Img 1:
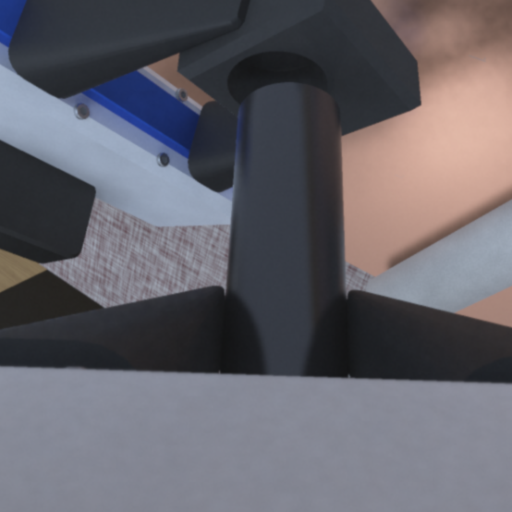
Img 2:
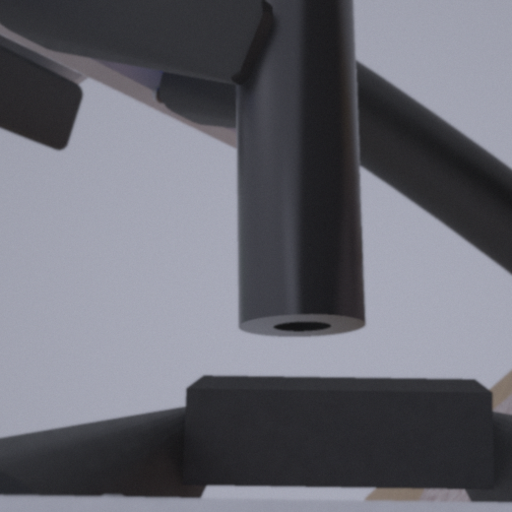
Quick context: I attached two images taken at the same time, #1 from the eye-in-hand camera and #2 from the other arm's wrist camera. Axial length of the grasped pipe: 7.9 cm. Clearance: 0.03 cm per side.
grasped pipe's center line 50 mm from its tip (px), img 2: (296, 77)
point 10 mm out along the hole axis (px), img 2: (300, 327)
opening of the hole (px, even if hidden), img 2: (299, 382)
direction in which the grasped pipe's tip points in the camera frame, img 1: [0.04, -0.89, 0.46]
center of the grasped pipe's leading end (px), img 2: (302, 326)
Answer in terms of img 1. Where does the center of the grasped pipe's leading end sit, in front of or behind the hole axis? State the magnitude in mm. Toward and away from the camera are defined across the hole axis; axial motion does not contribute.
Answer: in front, 2.0 mm
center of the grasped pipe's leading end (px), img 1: (289, 117)
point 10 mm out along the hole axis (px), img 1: (276, 120)
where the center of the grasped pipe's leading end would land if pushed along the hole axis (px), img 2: (301, 383)
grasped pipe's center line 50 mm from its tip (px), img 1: (285, 324)
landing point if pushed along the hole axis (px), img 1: (289, 80)
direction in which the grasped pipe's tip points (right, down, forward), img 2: [0.03, 0.99, -0.13]
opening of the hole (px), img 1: (277, 86)
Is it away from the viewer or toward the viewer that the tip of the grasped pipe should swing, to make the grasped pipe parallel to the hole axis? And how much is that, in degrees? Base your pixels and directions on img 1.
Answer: toward, 3°
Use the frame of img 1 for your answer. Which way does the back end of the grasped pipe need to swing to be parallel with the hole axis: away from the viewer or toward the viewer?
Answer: away
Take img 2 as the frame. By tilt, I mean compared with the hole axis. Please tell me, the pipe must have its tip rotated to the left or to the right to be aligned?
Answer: To the left.
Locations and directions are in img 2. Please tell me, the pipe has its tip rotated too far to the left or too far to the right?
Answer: Too far to the right.
